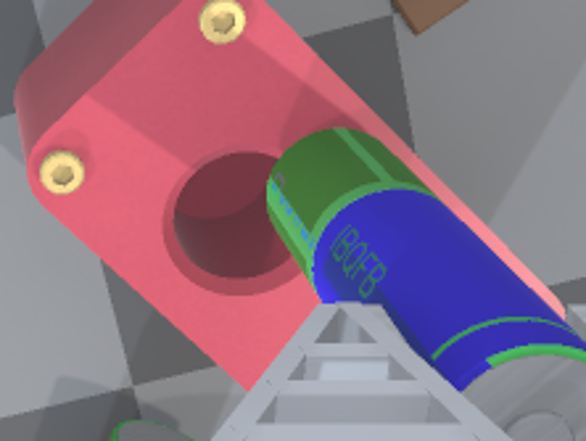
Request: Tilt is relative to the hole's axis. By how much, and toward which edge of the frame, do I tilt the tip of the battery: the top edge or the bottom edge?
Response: 2° toward the top edge
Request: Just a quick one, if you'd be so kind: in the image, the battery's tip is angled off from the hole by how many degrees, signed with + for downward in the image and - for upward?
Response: +2°
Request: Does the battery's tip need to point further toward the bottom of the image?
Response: No
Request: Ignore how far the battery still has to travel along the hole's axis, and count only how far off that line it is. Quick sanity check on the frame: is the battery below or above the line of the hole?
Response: Above
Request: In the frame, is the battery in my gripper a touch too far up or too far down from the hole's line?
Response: up
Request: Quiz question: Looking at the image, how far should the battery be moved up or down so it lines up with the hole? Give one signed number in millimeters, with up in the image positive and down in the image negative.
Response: -5.6 mm
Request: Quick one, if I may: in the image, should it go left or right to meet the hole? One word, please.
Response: left
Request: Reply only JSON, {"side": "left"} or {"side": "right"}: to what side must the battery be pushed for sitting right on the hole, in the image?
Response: {"side": "left"}
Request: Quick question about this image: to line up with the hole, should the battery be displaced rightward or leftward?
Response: It should be displaced leftward.
